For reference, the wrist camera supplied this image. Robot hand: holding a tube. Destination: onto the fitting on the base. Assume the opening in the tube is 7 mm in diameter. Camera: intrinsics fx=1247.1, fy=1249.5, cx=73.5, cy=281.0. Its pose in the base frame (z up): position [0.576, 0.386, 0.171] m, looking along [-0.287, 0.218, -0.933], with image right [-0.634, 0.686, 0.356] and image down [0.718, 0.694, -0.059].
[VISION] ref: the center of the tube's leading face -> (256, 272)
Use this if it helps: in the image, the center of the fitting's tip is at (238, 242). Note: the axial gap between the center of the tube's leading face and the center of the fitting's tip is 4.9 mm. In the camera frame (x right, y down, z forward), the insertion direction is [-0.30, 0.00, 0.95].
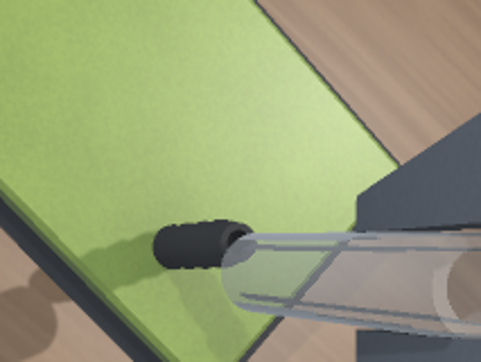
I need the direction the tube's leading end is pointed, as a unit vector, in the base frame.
[-0.12, -0.01, -0.99]

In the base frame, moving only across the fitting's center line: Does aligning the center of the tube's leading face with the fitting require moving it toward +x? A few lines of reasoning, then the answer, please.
Move toward the bottom of the picture ≈ -3.9 mm, along [0.69, 0.73, -0.06]
Move away from the viewer ≈ 0.1 mm, along [-0.72, 0.69, 0.06]
x: -3.9 × 0.69 + 0.1 × -0.72 = -2.8 mm
Answer: no

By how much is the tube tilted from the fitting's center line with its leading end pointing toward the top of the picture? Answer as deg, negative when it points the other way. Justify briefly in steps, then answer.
Leading end at (256, 272)
30 mm back along its center line: (382, 280)
If it were straight, that would be at (385, 270)
The difference has a component of 9.9 px toward the bottom of the picture
At about 9.79 px/mm, that's 9.9 / 9.79 = 1.0 mm
Its tail end leans asin(1.0 / 30) = 2° that way, so its leading end points toward the top of the picture
Answer: 2

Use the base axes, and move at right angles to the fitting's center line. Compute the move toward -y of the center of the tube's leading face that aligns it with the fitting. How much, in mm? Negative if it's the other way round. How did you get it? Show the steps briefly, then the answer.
Move toward the bottom of the picture ≈ -3.9 mm, along [0.69, 0.73, -0.06]
Move away from the viewer ≈ 0.1 mm, along [-0.72, 0.69, 0.06]
y: -3.9 × 0.73 + 0.1 × 0.69 = -2.8 mm
Answer: 2.8

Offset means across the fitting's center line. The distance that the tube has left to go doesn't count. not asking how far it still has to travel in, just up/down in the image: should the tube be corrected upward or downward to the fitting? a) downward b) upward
b

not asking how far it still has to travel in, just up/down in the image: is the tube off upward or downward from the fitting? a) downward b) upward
a

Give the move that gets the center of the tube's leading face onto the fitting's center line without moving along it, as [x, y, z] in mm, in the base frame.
[-2.7, -2.8, 0.2]
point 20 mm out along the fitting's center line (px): (314, 237)
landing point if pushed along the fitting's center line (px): (239, 272)
